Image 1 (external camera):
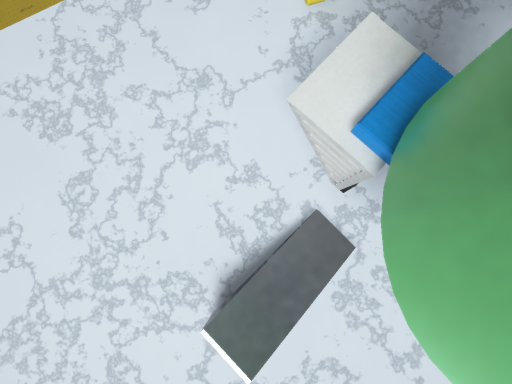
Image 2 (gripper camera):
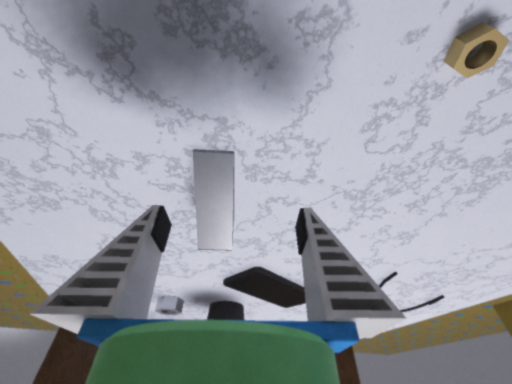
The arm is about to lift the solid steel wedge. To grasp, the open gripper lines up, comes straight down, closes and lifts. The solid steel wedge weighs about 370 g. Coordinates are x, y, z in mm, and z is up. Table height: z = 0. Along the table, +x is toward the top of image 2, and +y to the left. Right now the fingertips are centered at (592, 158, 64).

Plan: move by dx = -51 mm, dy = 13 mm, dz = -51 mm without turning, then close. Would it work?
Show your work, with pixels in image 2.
Open fingertips: (184, 201) and (266, 203)
Their height above the table: 13 mm
Way in: clear.
The fingers overlap it by 13 mm from their tips.
Width at the pads: 29 mm
Once gripped, the pads press on it head-on.
Weight: about 370 g
Center of mass: (216, 208), 8 mm horizontally from the middle of where it's gripped
The pads can hold that.
Answer: Yes.
